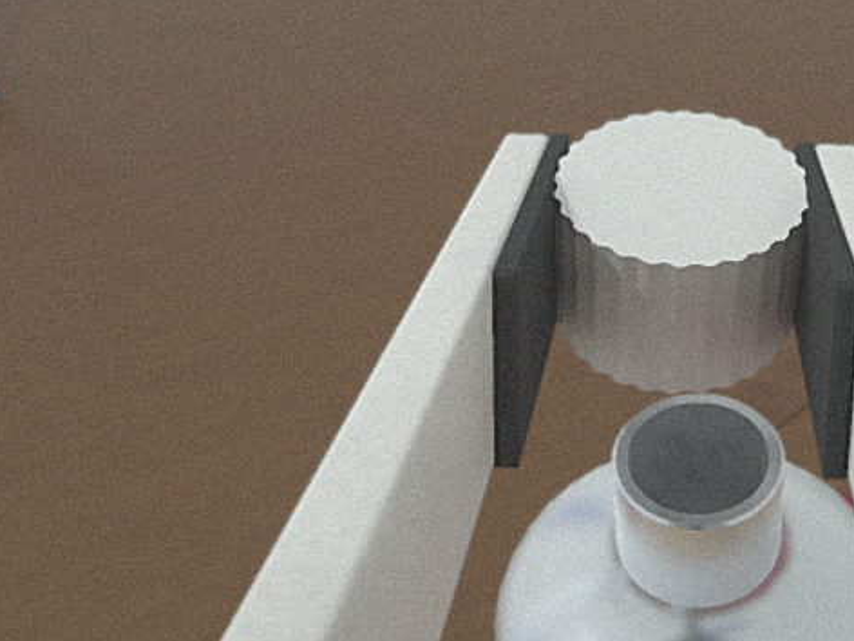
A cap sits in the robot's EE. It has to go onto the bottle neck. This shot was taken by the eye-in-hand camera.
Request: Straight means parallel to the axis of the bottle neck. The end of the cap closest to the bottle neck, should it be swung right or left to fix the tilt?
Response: It should be swung right.
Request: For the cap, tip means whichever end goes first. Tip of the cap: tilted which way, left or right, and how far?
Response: 3° to the left
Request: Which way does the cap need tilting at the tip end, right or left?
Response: Right
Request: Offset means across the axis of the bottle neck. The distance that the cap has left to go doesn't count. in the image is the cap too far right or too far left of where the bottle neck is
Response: too far left
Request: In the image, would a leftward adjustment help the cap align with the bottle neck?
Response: No
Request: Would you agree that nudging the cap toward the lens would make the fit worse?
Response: No
